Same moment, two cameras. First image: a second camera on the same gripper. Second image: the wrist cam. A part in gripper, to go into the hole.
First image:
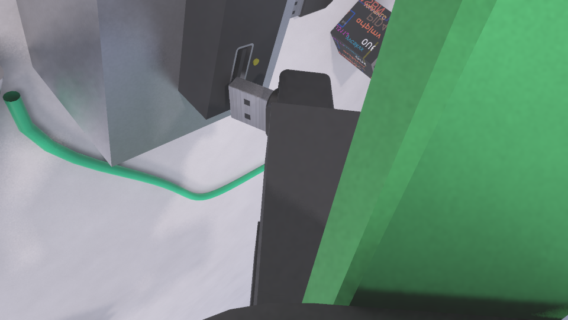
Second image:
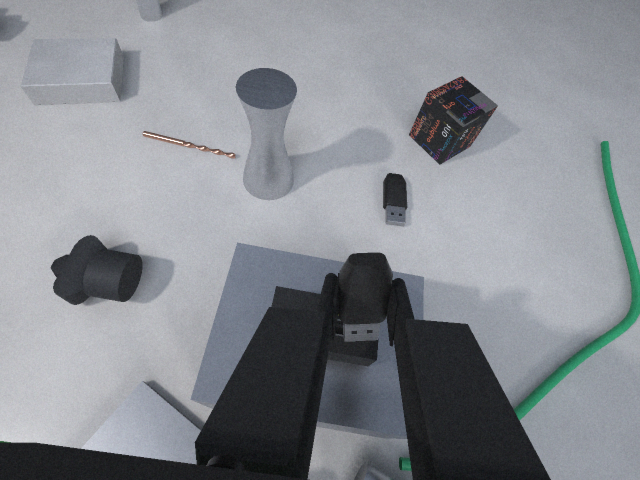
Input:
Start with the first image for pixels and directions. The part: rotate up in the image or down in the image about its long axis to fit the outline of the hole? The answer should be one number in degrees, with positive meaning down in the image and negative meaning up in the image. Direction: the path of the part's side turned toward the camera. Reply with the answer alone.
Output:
-10

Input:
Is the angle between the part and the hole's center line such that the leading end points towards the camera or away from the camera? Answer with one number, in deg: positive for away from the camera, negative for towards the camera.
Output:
-5

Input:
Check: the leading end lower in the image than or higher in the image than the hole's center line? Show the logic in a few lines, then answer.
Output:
Leading end at (233, 97), hole at (240, 66)
Gap along the axis ≈ 1.9 mm
Pushed straight in, it lands at (229, 93)
Its miss has a component of 27.4 px down in the image
Scale that way ≈ 3.69 px/mm
Offset = 27.4 / 3.69 = 7.4 mm
Final answer: lower

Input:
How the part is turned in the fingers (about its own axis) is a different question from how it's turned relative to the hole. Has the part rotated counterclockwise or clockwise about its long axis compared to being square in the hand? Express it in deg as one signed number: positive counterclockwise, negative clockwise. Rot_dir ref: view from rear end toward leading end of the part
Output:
9

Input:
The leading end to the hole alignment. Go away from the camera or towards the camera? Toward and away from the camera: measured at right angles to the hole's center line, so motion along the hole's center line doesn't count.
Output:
towards

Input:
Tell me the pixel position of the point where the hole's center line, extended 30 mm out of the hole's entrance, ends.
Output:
(320, 139)

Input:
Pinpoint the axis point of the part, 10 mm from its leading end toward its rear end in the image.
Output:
(265, 110)

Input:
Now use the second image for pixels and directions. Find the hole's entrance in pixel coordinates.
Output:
(336, 326)

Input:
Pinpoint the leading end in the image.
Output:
(360, 335)

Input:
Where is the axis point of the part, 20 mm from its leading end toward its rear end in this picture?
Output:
(363, 300)

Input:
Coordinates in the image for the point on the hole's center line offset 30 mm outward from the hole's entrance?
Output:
(352, 299)

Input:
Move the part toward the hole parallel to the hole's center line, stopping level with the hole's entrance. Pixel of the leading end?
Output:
(359, 337)
